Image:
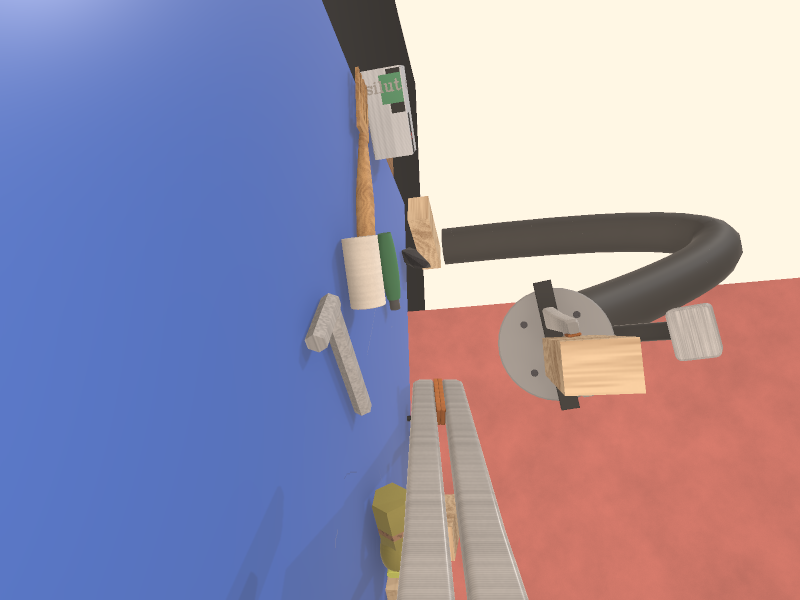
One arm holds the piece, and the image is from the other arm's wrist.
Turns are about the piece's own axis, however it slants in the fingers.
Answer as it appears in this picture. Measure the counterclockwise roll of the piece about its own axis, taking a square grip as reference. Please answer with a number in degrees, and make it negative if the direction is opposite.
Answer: -7

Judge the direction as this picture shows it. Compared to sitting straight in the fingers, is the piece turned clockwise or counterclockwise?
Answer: Clockwise

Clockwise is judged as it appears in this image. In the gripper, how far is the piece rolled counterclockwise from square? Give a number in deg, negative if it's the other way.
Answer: -7

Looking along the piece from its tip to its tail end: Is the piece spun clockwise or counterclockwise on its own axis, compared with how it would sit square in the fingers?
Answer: Clockwise
